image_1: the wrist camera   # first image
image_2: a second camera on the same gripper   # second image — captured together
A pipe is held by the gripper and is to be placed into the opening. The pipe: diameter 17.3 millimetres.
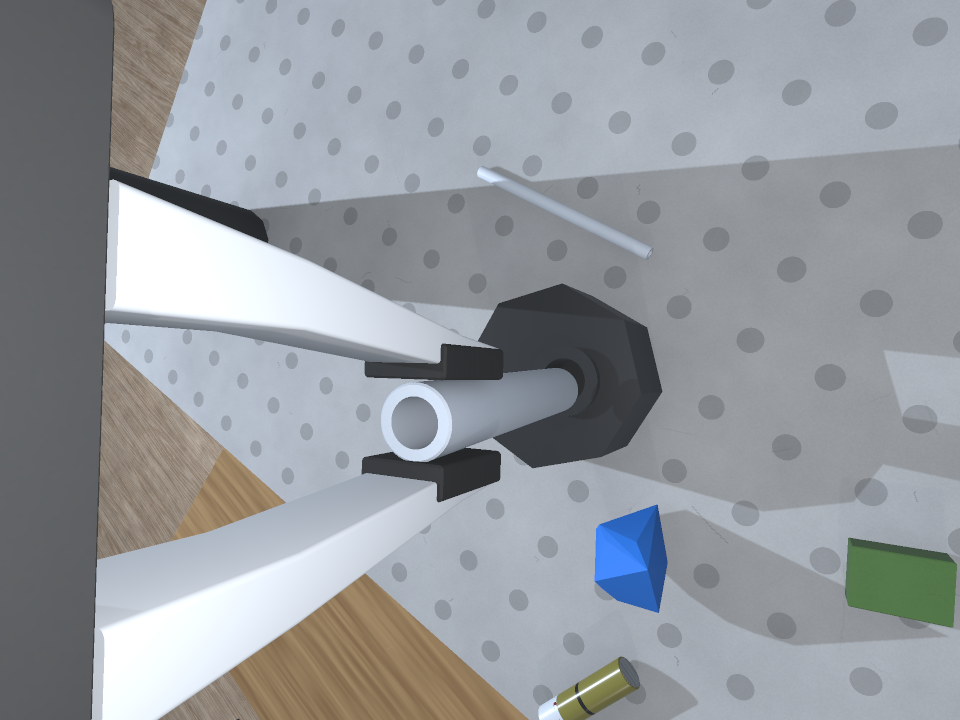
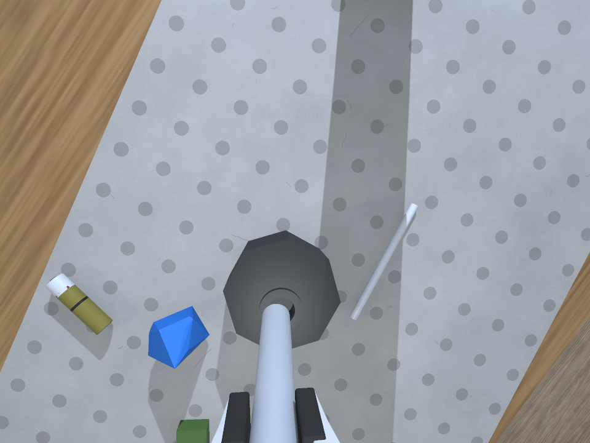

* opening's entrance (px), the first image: [562, 380]
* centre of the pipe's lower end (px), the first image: [556, 390]
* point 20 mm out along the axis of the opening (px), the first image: [544, 381]
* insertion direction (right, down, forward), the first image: [0.47, 0.02, 0.88]
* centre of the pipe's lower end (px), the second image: [276, 316]
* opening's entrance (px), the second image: [281, 310]
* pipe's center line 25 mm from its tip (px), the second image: [275, 336]
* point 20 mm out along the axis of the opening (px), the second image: [282, 322]
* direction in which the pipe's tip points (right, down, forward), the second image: [-0.03, -0.19, 0.98]
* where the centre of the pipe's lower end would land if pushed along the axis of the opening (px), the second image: [275, 311]
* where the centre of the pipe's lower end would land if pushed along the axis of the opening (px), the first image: [564, 389]
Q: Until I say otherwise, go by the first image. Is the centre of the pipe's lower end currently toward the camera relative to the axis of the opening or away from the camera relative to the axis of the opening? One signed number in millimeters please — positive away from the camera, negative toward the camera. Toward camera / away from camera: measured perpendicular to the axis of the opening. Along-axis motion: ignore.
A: -0.3
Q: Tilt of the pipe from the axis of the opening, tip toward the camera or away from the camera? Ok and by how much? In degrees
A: away, 5 degrees
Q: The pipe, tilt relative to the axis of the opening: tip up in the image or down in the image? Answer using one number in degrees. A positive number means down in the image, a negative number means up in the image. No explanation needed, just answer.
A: -3
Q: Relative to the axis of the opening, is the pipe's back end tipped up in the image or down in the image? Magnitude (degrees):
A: down, 3 degrees
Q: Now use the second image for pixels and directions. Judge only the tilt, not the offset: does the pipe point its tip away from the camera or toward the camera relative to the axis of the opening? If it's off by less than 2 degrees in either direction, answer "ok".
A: toward
